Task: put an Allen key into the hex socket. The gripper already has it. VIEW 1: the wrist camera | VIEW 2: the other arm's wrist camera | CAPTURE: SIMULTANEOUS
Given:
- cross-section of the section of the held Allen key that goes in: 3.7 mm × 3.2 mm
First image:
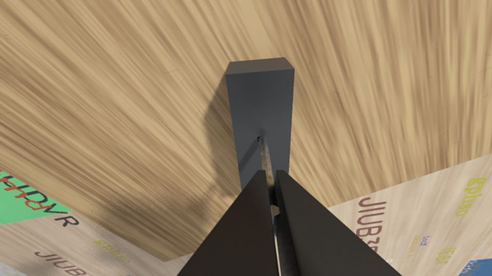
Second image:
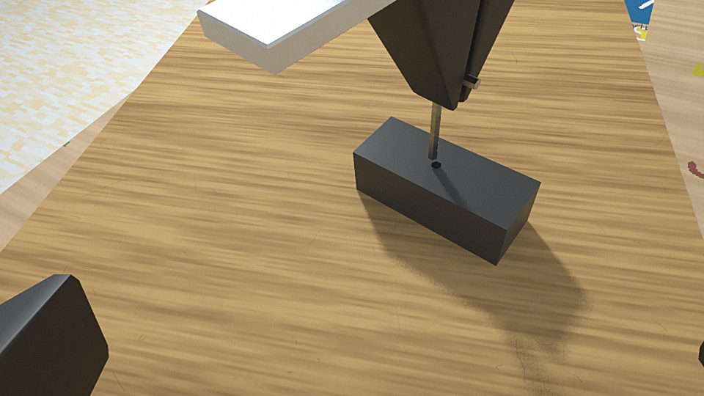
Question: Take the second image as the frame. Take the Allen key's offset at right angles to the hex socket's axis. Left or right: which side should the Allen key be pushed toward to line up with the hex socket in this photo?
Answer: right

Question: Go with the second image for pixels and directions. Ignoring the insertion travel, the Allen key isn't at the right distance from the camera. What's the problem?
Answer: It's too far from the camera.

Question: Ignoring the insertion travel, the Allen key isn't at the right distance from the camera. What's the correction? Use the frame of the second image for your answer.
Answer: Bring it closer to the camera.
